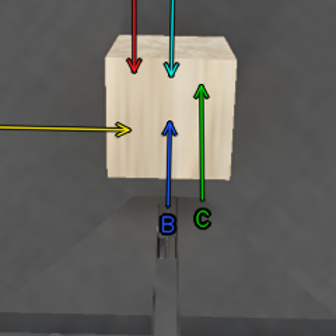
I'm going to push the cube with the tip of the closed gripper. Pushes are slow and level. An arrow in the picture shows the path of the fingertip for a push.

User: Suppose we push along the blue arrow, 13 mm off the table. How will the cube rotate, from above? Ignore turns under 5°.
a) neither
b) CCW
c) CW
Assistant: a
